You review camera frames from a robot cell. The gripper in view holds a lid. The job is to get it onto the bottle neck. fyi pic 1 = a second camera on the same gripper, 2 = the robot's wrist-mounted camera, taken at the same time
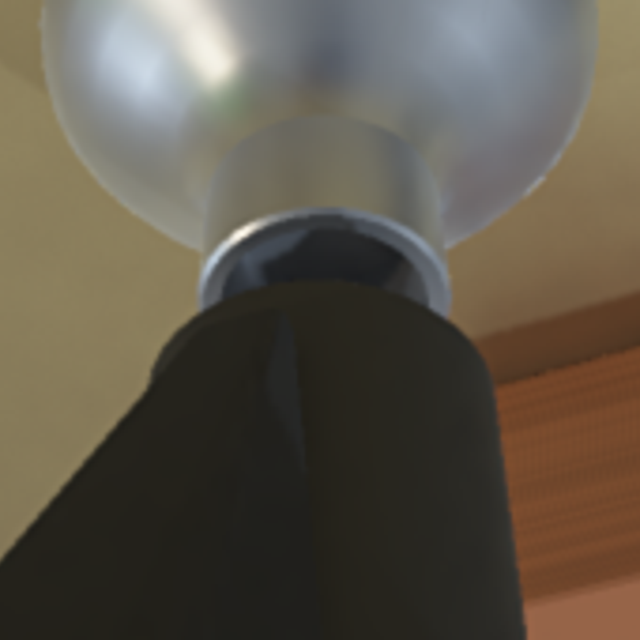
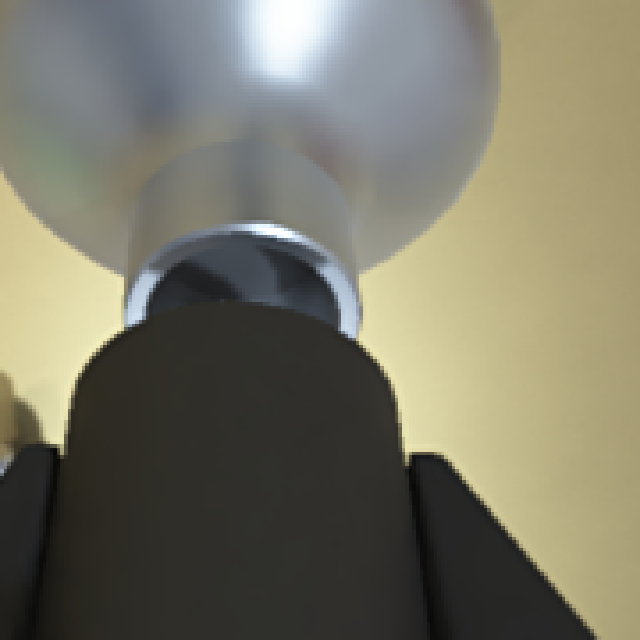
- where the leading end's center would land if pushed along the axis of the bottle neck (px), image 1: (319, 299)
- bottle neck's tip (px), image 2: (242, 320)
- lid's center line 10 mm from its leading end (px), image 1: (319, 522)
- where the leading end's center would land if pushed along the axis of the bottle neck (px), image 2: (232, 321)
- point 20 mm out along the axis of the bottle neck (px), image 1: (328, 520)
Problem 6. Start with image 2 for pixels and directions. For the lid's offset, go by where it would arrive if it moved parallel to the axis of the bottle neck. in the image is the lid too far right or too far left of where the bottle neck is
too far left
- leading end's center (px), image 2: (233, 418)
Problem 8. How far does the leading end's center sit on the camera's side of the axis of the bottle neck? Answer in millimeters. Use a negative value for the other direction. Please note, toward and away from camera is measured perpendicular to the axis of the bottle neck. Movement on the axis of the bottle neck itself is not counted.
-0.1
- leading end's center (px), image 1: (320, 404)
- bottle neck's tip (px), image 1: (324, 305)
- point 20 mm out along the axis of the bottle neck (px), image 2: (245, 519)
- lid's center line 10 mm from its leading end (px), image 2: (232, 529)
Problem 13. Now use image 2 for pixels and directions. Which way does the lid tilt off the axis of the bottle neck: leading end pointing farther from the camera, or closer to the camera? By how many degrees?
1° closer
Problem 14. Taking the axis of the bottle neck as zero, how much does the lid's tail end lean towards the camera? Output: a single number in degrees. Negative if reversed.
-1
